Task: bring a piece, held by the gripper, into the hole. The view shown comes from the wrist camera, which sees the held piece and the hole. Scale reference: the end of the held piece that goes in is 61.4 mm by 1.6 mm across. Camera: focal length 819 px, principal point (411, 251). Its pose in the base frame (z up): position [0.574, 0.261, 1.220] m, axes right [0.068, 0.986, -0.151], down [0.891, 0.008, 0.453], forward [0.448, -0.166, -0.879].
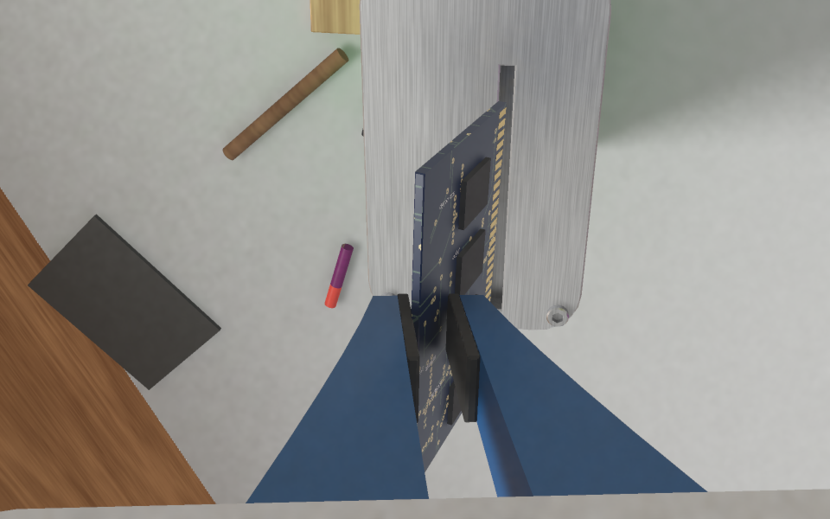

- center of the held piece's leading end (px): (490, 251)
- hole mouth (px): (500, 196)
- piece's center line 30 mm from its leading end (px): (431, 326)
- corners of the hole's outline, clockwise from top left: (500, 65), (514, 66), (501, 310), (489, 309)
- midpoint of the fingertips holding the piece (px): (427, 321)
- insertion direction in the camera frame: [0.15, -0.45, 0.88]
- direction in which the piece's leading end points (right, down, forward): [0.41, -0.43, 0.81]
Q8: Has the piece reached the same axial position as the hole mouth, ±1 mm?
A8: no
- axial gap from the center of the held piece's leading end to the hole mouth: 36 mm
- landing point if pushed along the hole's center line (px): (501, 181)
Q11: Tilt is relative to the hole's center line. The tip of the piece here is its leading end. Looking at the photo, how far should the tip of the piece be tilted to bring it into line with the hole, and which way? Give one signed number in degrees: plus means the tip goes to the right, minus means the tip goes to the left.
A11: -16°
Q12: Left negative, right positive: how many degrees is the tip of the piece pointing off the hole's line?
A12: 16°
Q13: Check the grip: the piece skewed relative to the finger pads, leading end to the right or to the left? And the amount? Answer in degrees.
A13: right, 28°
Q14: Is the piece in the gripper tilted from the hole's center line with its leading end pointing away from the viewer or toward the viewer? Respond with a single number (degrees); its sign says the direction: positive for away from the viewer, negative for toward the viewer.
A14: -2
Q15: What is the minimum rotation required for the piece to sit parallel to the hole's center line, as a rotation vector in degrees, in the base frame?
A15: [-16, 1, 0]
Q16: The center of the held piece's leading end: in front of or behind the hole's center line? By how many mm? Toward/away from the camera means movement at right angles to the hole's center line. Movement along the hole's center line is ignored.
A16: in front, 4 mm
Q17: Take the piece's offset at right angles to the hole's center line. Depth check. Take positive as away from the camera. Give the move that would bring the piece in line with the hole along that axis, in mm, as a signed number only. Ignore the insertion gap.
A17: +4
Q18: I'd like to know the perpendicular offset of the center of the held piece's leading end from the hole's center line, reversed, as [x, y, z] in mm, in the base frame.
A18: [3.9, -0.1, 0.0]
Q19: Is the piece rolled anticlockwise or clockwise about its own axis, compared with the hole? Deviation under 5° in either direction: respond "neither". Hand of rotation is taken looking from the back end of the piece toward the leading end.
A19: neither
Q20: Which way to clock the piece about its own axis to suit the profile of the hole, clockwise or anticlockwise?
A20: anticlockwise
